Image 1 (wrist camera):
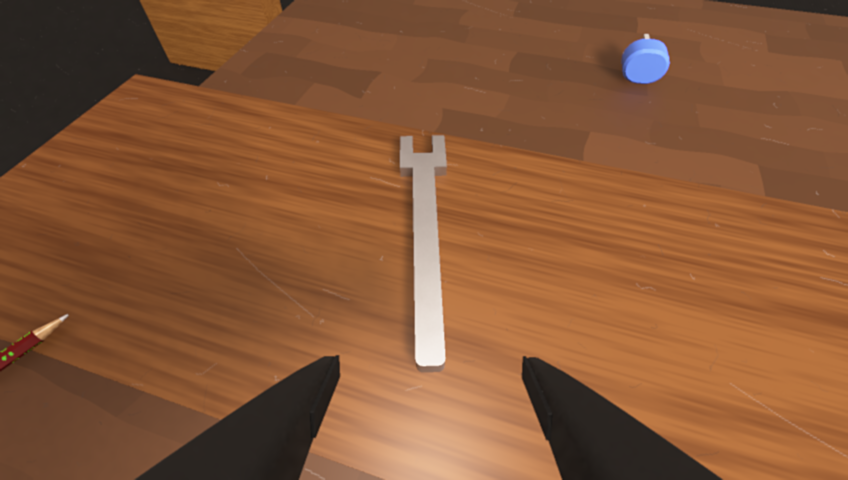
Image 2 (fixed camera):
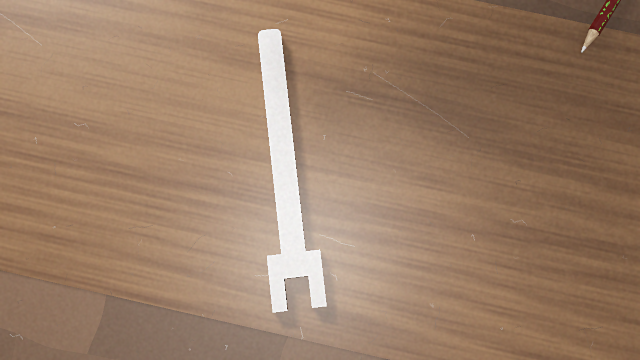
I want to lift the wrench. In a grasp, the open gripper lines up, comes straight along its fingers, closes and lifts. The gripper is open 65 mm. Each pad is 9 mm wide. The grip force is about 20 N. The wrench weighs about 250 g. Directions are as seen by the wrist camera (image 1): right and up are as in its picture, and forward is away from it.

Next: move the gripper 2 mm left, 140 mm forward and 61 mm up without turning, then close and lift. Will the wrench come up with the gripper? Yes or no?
Yes

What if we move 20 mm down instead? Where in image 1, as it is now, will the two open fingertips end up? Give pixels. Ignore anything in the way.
[340, 421] and [521, 423]

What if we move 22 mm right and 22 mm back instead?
[396, 386] and [608, 387]

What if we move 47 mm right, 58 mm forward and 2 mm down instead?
[459, 336] and [592, 337]

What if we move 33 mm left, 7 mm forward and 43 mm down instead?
[255, 474] and [428, 476]

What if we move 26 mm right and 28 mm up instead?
[413, 287] and [596, 288]

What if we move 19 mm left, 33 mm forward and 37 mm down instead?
[311, 428] and [461, 429]

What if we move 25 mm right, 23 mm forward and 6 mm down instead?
[410, 364] and [569, 365]
